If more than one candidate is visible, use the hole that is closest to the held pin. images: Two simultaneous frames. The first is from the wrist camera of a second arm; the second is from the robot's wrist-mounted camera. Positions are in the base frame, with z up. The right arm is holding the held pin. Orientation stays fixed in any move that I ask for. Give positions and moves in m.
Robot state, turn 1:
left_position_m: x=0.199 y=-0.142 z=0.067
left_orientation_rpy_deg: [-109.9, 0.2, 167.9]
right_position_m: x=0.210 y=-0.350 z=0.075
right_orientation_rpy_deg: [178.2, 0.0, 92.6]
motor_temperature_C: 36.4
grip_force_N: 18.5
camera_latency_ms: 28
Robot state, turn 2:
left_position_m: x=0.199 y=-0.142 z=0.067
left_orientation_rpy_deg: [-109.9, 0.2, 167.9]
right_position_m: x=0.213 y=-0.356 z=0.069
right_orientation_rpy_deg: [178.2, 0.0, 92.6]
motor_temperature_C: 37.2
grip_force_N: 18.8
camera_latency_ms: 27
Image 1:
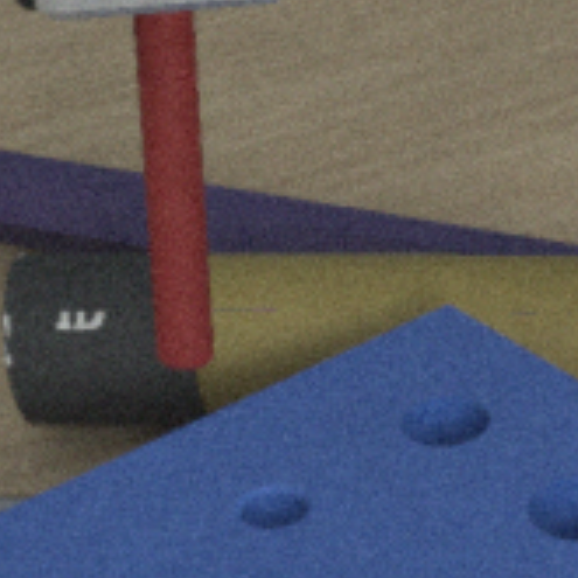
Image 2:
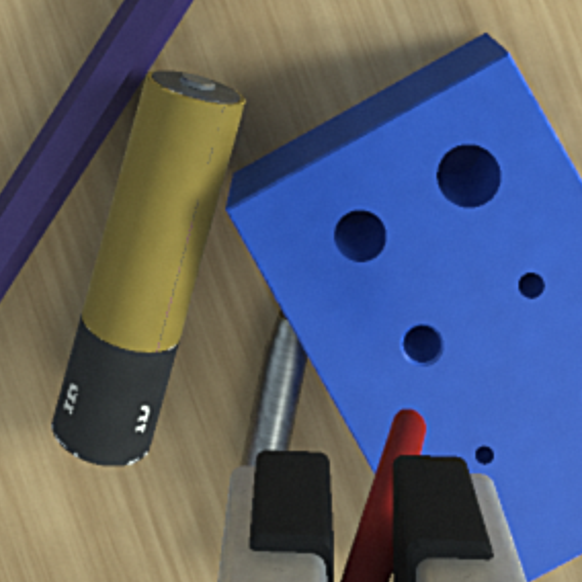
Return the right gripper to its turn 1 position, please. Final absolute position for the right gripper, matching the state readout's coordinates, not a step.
x=0.210 y=-0.350 z=0.075
